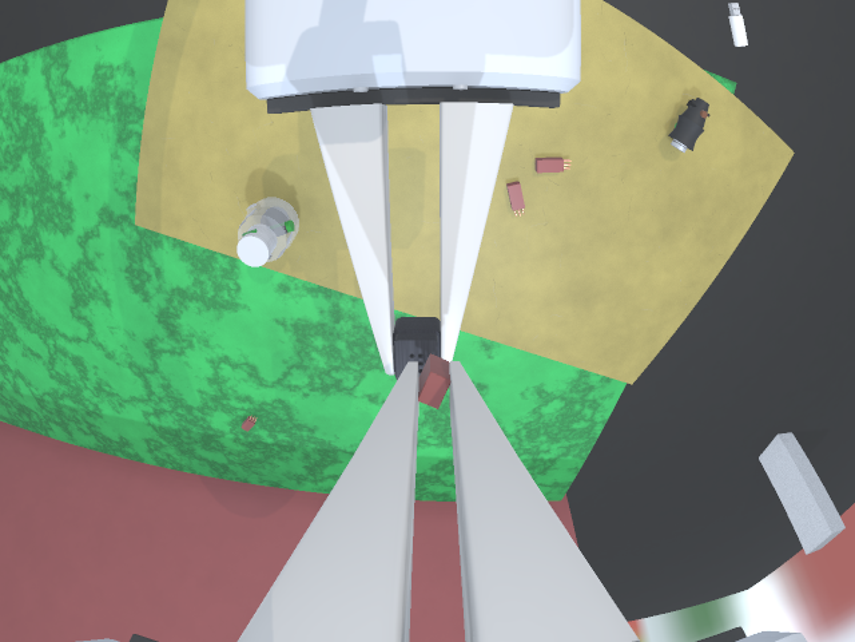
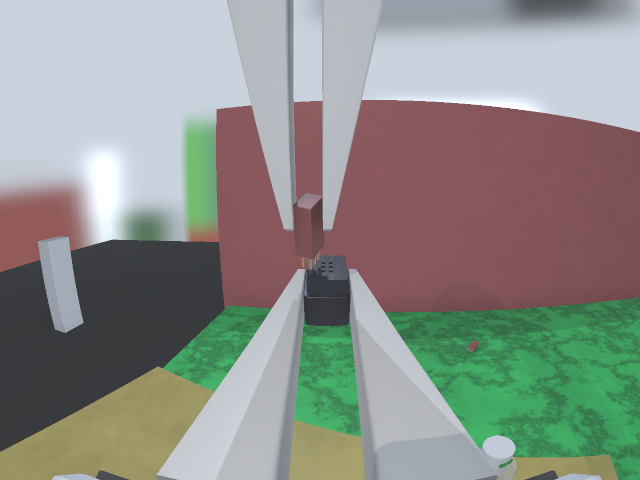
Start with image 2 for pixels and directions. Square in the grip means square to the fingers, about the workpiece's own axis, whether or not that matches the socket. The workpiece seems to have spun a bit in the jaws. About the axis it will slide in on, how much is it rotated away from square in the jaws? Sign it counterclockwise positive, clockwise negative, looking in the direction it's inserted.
-24.5°
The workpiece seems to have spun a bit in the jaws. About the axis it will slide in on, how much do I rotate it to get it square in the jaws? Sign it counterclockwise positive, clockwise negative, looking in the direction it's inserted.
24.5°
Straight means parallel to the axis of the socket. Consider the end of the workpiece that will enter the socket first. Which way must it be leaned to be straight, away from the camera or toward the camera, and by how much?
Toward the camera, 9.3°
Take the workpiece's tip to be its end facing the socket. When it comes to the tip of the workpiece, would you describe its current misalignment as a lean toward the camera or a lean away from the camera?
Away
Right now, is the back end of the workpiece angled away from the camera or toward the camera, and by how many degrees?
Toward the camera, 9.3 degrees
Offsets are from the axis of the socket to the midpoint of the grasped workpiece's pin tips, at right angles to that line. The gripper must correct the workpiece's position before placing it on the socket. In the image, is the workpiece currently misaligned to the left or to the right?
To the left
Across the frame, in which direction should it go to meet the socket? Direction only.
right
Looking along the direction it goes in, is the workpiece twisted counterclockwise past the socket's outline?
No.
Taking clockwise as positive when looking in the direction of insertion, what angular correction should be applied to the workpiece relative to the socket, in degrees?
-24.5°
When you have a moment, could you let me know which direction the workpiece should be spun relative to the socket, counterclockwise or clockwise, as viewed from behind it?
Counterclockwise
